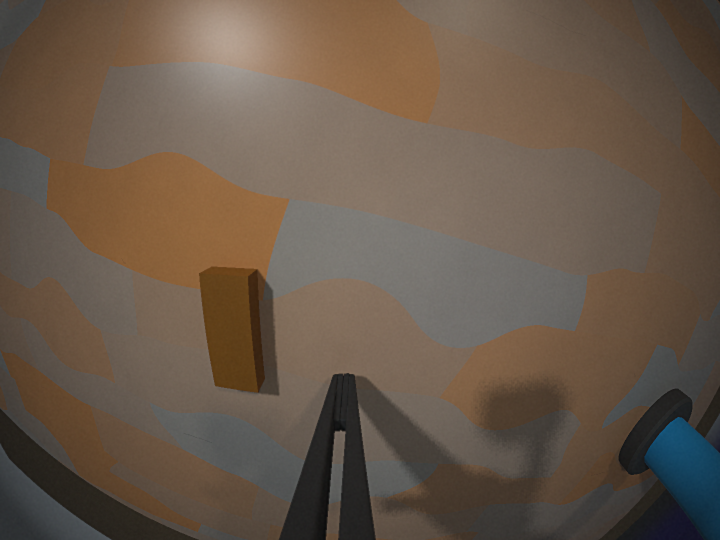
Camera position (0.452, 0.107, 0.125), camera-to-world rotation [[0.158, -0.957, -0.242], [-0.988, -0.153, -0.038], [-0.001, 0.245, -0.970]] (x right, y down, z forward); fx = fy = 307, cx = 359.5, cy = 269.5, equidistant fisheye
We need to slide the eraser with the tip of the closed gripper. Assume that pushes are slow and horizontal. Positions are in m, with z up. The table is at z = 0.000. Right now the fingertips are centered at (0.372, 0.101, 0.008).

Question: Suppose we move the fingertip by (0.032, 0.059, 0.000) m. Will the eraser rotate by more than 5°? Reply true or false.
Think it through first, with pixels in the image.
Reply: The push goes from (344, 378) to (220, 291).
In the image, it goes mostly left.
The center of mass is at (233, 331).
The push's line passes above the center of mass.
Pushing left, above the center of mass, turns it counterclockwise.
Answer: true
